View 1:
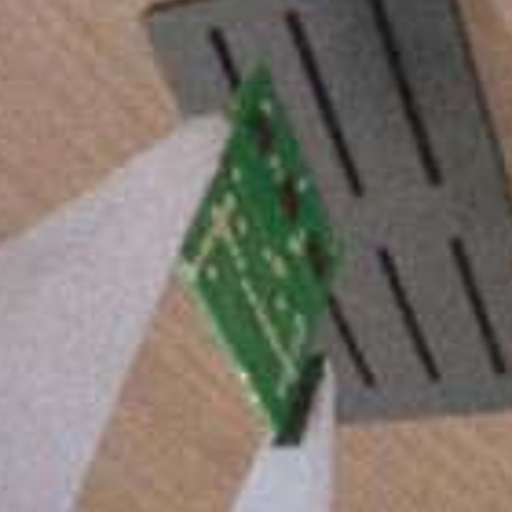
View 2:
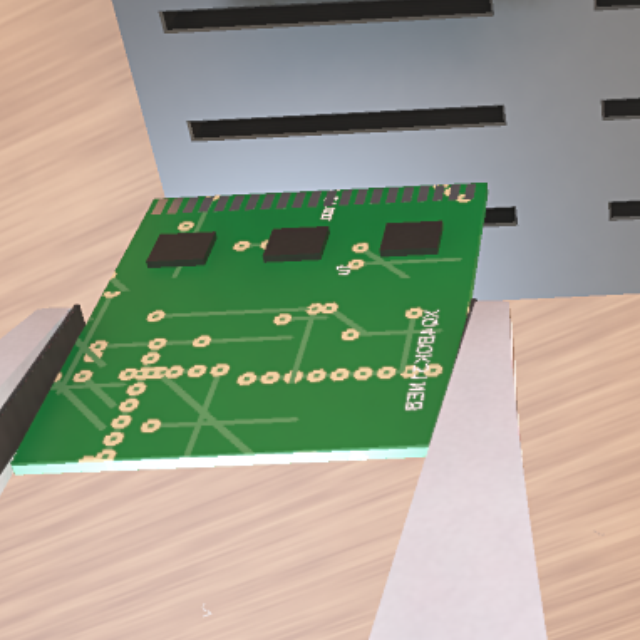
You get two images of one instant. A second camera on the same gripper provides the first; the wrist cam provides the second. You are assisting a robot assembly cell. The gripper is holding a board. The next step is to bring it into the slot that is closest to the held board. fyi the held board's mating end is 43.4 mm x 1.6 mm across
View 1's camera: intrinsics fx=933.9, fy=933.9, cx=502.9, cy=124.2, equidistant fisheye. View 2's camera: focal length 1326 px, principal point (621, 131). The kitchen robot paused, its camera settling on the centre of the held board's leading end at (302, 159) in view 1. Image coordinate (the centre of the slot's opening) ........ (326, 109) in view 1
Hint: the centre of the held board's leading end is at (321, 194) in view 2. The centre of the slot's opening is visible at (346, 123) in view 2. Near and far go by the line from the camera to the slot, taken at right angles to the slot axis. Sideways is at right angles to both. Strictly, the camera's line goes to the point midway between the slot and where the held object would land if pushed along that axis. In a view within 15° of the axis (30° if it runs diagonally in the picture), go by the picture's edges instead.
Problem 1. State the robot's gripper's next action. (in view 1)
It's lined up and straight, so slide it straight in.
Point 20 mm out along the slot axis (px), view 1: (300, 164)
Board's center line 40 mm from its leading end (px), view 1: (237, 304)
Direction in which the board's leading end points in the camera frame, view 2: [0.00, -0.51, 0.86]
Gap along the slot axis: 18.6 mm
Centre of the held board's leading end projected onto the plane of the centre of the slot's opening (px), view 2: (346, 123)
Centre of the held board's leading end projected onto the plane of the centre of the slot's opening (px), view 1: (325, 108)
